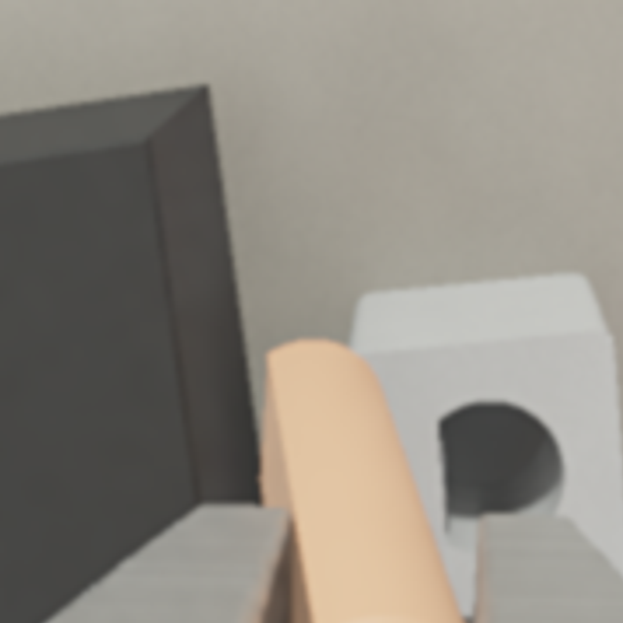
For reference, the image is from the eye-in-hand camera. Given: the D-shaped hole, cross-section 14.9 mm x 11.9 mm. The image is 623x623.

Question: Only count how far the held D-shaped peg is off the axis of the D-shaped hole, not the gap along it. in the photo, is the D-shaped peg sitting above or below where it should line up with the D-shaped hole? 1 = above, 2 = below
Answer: 1
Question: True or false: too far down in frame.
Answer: False
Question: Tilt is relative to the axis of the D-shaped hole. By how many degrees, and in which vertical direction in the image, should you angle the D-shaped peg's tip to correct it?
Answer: 3.0° down
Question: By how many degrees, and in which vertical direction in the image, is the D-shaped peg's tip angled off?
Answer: 3.0° up
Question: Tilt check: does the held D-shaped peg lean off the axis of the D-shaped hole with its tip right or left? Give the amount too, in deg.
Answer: Left, 7.4 degrees
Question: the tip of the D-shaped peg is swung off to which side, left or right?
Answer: left
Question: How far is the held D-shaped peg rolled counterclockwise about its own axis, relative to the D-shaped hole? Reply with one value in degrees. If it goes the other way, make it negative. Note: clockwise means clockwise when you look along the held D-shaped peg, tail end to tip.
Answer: -7.3
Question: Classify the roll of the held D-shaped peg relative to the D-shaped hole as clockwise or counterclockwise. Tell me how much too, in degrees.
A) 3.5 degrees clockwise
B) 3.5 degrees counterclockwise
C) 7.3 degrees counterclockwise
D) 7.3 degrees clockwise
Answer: D
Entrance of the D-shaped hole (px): (488, 477)
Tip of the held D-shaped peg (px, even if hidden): (308, 413)
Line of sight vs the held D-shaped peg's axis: 17.8 degrees
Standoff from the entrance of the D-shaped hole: 12.7 mm
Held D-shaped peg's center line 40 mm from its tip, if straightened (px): (272, 562)
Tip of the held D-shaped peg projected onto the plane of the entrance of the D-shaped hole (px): (316, 379)
